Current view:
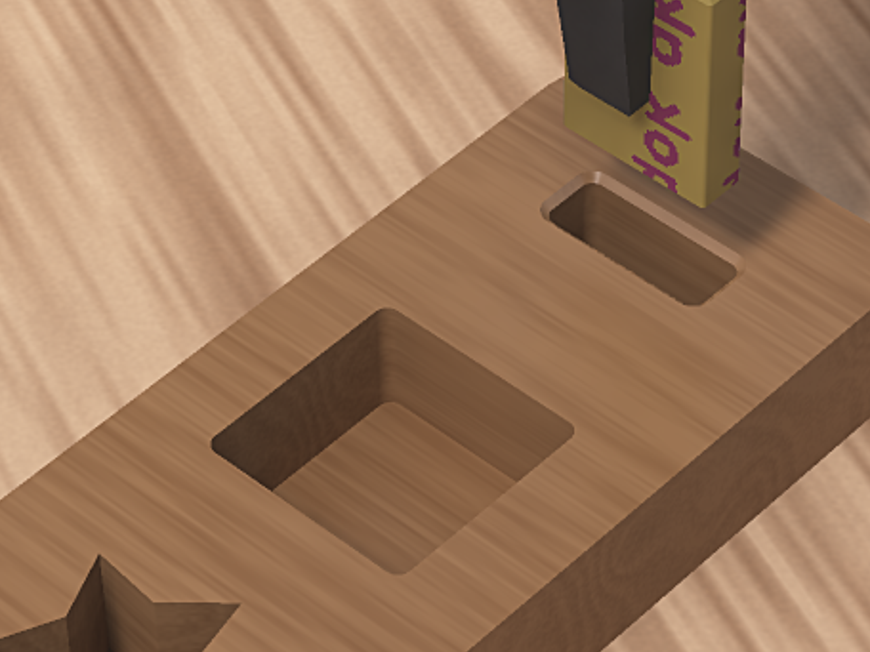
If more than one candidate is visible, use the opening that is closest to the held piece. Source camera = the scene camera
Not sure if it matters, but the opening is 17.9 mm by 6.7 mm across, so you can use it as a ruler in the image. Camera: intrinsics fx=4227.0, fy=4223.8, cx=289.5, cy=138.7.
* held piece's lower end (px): [650, 157]
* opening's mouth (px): [642, 237]
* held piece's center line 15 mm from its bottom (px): [653, 30]
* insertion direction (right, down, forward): [0.04, 0.73, 0.68]
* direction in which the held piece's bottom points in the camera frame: [0.04, 0.73, 0.68]
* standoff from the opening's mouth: 0.010 m
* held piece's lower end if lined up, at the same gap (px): [644, 153]
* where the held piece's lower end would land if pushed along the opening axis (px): [648, 241]
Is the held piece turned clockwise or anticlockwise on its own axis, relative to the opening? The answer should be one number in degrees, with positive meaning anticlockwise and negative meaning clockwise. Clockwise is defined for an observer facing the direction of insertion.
0
